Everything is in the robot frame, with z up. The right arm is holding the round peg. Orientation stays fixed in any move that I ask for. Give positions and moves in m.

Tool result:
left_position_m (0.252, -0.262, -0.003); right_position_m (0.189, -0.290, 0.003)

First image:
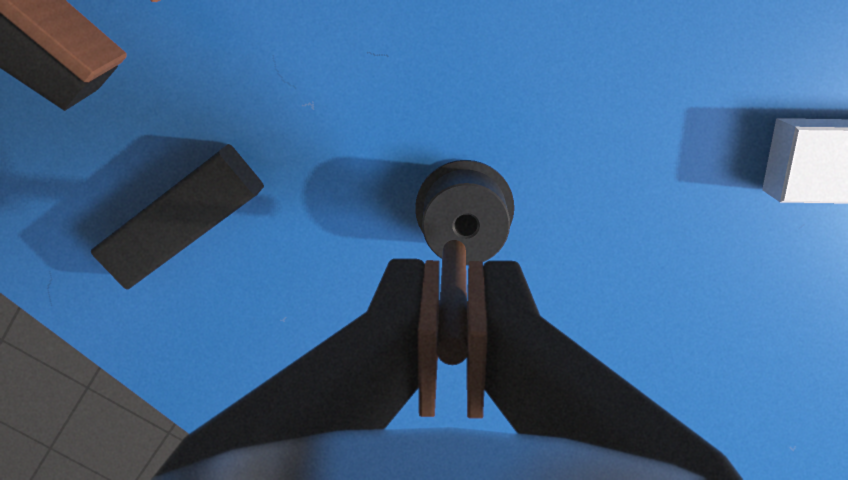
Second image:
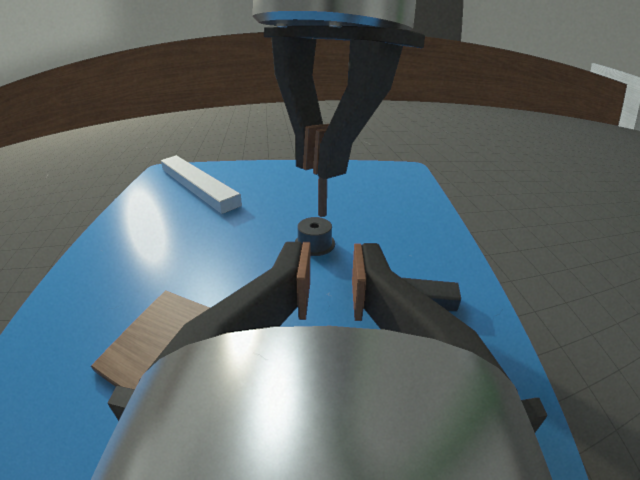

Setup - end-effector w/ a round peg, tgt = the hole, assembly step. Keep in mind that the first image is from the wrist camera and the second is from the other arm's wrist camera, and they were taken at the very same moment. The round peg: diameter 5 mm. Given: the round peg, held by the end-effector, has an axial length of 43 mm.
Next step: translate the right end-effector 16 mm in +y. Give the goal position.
(0.189, -0.274, 0.003)
